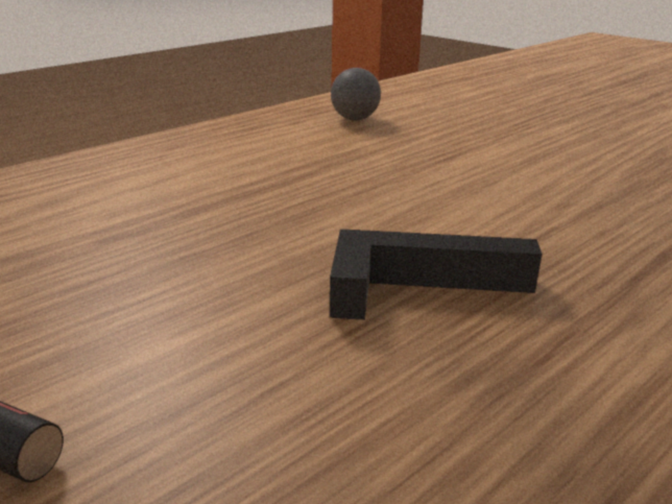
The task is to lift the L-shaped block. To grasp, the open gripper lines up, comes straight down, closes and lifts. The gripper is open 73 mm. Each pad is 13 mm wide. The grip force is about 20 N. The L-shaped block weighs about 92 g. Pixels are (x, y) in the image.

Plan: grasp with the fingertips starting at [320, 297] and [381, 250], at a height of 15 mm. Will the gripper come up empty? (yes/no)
yes
